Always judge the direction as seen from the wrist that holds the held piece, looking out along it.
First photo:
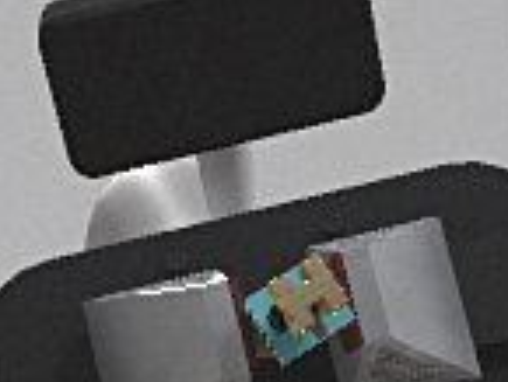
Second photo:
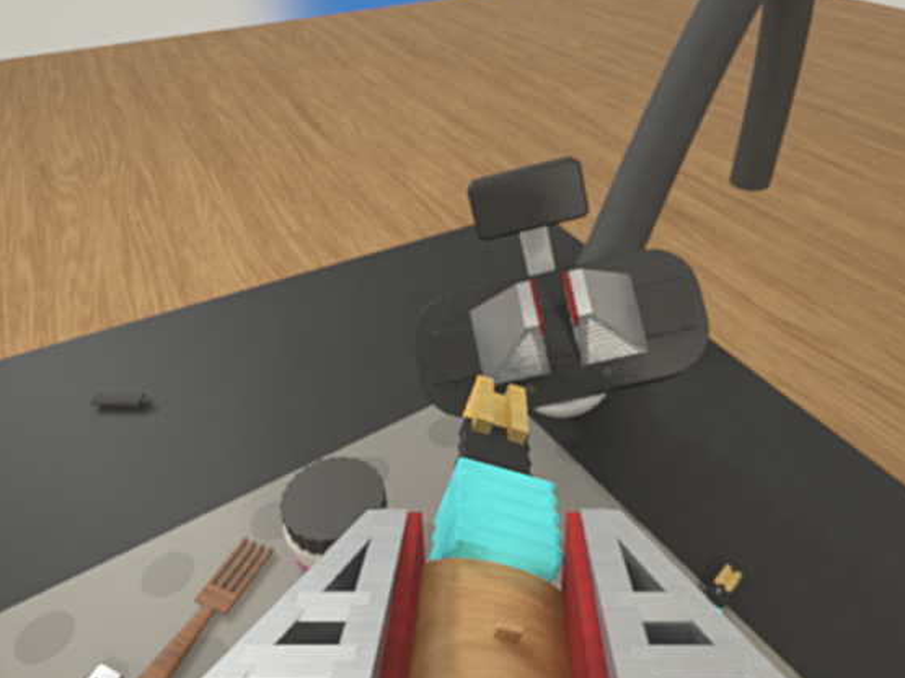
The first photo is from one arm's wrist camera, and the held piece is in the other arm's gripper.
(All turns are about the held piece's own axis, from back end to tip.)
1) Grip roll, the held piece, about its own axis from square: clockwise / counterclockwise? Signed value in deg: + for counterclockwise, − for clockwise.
-19

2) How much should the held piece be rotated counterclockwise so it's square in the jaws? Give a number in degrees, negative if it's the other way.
19

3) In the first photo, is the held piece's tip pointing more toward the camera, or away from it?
toward
